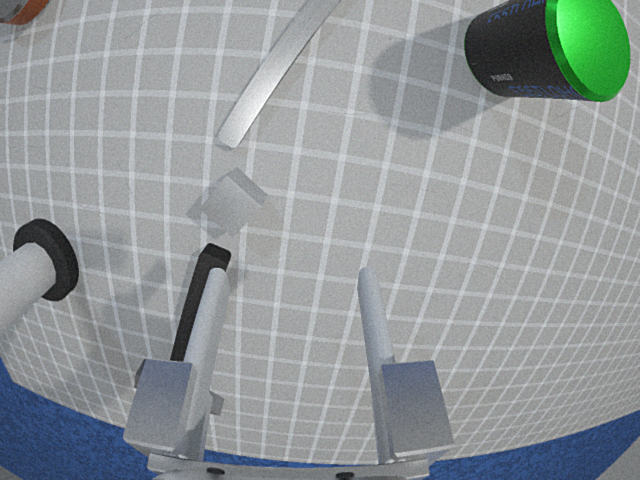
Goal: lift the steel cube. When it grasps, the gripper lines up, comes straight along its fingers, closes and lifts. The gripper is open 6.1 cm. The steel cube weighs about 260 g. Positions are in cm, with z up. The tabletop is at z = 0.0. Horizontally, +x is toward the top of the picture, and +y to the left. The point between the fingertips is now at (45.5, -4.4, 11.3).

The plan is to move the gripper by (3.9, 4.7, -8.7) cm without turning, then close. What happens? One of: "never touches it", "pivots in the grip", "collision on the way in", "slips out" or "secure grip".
slips out
